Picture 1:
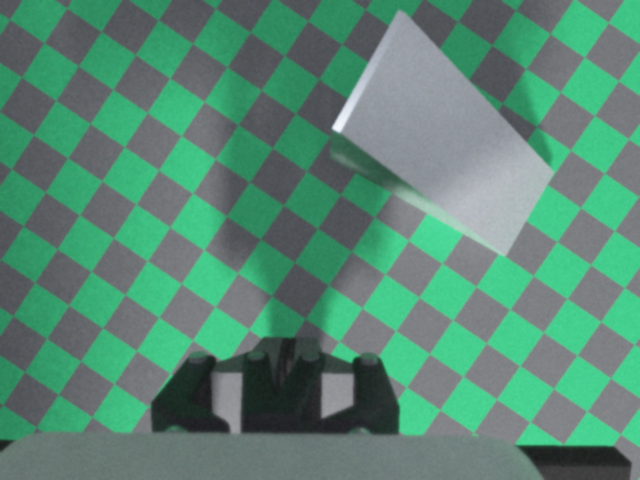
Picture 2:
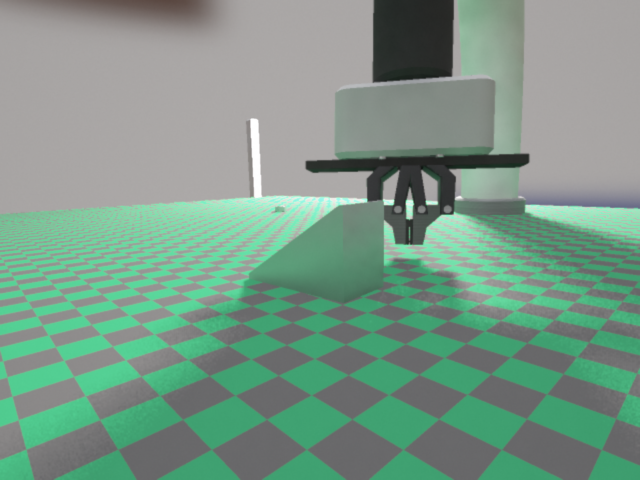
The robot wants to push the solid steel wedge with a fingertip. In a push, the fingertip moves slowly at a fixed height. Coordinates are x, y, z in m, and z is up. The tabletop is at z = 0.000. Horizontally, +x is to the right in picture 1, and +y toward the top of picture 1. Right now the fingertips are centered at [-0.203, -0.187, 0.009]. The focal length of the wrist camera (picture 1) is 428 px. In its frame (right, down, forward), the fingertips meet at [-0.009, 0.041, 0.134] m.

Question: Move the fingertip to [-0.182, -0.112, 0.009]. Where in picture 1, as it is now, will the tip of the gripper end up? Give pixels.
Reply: [357, 131]

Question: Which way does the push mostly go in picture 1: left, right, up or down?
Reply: up

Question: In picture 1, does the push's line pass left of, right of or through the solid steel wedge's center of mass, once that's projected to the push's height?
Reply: Left of it

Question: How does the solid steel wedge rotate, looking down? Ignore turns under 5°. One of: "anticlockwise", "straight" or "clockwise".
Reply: clockwise

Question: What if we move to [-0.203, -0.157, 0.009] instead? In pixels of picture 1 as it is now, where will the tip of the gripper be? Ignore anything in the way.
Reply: [288, 275]
